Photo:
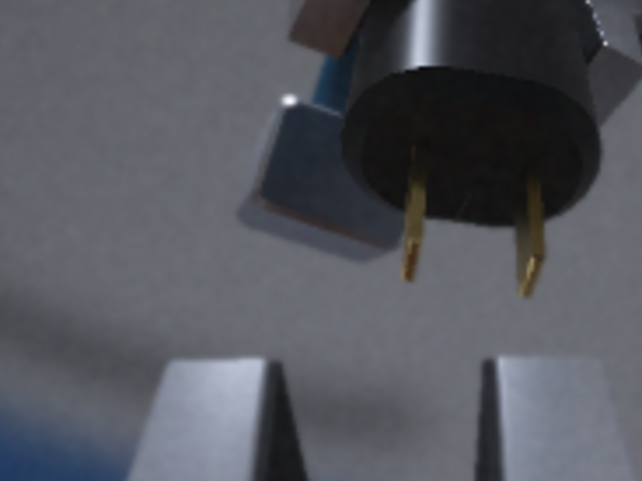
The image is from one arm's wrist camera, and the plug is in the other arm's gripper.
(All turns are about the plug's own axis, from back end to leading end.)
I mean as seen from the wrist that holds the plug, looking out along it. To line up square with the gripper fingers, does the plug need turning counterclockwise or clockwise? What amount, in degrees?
counterclockwise, 19°
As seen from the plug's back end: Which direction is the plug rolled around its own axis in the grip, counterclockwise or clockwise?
clockwise
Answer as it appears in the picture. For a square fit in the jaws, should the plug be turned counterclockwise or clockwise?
clockwise
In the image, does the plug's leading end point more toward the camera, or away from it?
toward
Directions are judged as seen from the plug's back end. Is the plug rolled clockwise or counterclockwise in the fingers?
clockwise
